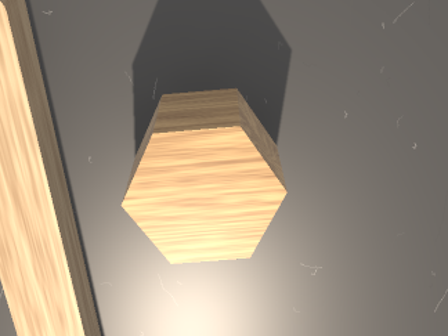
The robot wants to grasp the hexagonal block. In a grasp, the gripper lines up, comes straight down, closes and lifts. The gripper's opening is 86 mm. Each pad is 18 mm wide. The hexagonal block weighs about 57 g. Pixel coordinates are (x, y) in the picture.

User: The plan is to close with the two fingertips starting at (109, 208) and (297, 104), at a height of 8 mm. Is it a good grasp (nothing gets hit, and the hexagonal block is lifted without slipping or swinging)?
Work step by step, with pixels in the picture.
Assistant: Way in: clear.
The fingers overlap it by 37 mm from their tips.
Width at the pads: 50 mm
Once gripped, the pads press on it head-on.
Weight: about 57 g
Center of mass: (204, 173), 2 mm horizontally from the middle of where it's gripped
The pads can hold that.
Answer: Yes.
